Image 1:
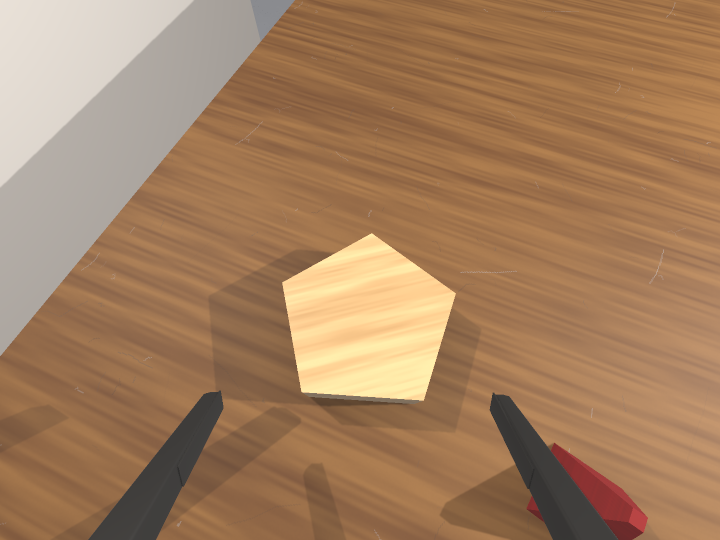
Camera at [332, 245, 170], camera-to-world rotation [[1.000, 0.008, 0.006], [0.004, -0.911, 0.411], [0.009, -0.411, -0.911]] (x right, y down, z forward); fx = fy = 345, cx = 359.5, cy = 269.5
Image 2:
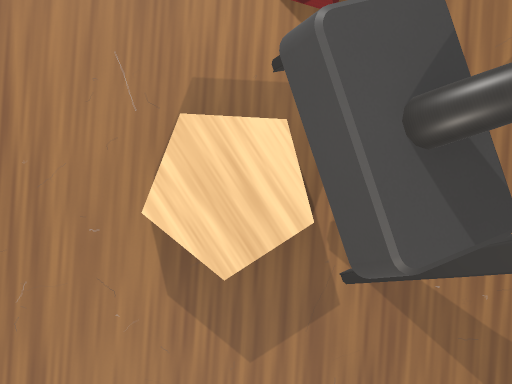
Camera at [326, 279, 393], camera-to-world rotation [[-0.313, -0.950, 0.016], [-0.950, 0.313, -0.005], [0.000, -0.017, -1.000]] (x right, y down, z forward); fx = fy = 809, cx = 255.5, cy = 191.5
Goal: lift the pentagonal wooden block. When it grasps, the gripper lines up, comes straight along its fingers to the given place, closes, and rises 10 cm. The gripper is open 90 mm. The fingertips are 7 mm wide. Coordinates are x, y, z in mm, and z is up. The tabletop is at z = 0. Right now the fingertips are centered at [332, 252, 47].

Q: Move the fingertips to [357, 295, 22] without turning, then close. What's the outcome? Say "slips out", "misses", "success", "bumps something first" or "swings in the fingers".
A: bumps something first
